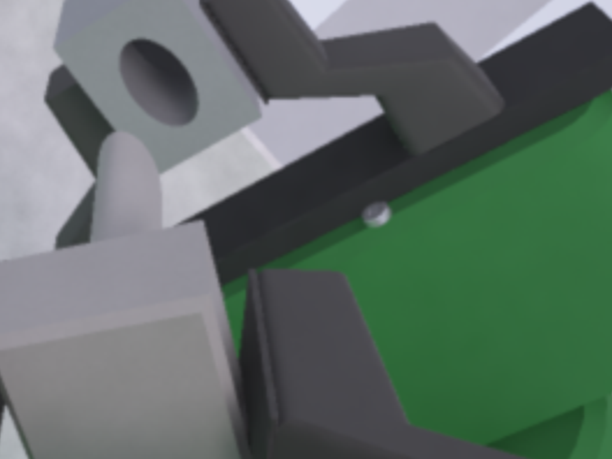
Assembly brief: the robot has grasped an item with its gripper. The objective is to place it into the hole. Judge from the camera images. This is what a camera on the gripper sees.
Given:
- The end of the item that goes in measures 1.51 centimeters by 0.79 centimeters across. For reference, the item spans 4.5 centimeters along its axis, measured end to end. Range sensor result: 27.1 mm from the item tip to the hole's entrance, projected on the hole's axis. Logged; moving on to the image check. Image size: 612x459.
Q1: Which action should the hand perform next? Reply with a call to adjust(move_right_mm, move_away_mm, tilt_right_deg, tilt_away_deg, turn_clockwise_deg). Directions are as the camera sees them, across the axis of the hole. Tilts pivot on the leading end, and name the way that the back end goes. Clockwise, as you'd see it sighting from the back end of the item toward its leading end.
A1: adjust(4.0, -1.1, 0, 3, -20)

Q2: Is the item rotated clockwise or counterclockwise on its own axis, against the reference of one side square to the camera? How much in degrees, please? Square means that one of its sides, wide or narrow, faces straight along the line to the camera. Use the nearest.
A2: counterclockwise, 16°

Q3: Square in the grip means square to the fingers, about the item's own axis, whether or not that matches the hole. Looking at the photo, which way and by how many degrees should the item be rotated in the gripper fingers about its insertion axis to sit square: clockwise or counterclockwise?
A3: clockwise, 16°

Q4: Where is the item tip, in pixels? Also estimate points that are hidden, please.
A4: (130, 177)

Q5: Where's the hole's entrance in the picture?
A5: (159, 83)

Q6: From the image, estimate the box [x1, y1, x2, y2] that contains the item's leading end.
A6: [105, 134, 154, 218]

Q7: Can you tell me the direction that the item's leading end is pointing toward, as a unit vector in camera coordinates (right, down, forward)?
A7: [0.02, -0.48, 0.88]

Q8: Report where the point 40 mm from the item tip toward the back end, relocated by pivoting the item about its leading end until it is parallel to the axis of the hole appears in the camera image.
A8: (121, 388)

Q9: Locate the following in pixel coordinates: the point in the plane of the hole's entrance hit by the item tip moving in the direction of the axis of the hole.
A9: (134, 89)
